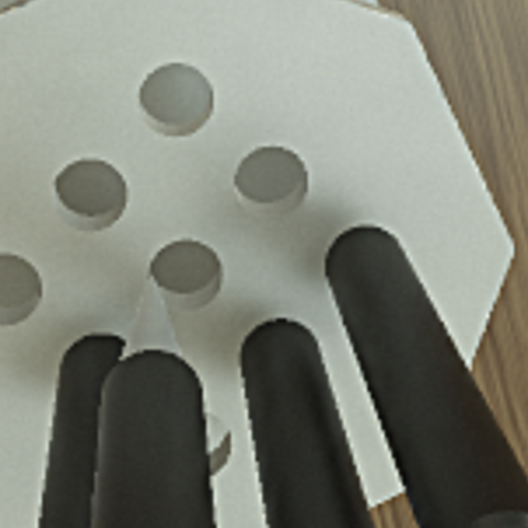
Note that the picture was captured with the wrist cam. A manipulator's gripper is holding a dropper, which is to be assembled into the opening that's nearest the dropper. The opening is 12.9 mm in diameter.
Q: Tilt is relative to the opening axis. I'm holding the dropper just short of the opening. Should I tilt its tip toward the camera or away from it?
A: Toward the camera.
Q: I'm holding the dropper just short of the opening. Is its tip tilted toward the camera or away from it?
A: Away from the camera.
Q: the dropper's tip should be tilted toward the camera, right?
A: yes
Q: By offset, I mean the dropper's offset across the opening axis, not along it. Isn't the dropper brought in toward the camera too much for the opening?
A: No
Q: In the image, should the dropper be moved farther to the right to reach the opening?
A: Yes
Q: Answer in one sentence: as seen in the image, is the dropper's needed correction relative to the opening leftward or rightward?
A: Its needed correction is rightward.
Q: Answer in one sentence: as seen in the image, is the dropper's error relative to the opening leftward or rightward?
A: Its error is leftward.
